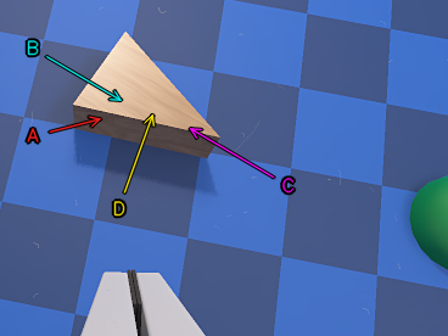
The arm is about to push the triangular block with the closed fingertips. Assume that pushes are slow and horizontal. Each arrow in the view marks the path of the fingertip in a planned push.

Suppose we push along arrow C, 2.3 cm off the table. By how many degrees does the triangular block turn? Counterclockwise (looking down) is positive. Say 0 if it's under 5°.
0
